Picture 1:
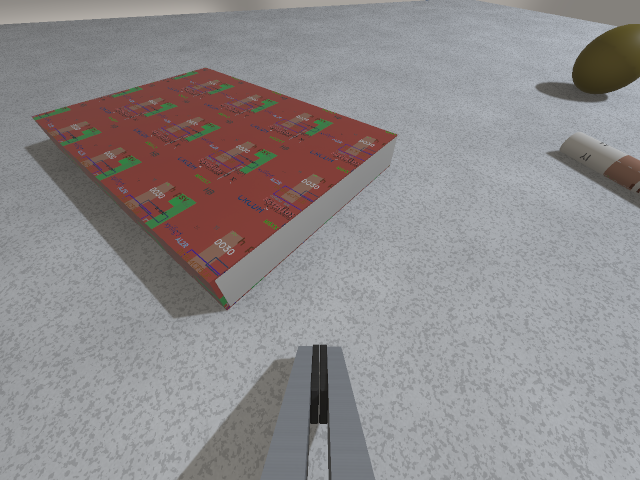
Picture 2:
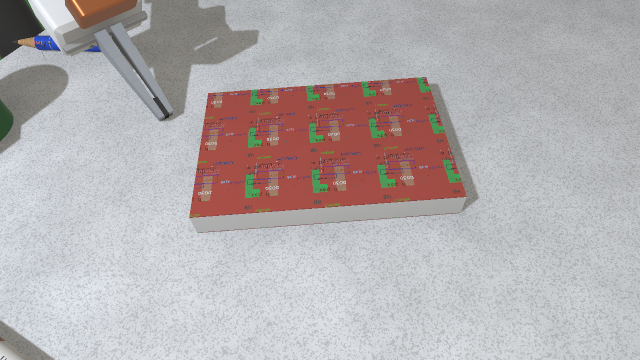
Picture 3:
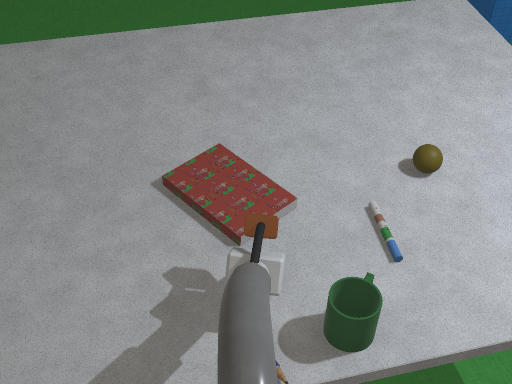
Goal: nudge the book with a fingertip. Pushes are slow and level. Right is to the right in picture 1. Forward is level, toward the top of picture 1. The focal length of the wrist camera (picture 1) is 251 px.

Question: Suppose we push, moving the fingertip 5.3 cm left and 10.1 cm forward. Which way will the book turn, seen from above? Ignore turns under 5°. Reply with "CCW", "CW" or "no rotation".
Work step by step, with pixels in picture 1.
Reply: The push goes from (319, 358) to (235, 188).
In picture 1, it goes mostly up.
The center of mass is at (212, 141). Projected to the push's height, it's at (215, 149).
The push's line passes through the center of mass.
Pushing up, through the center of mass, slides it with almost no turn.
Answer: no rotation
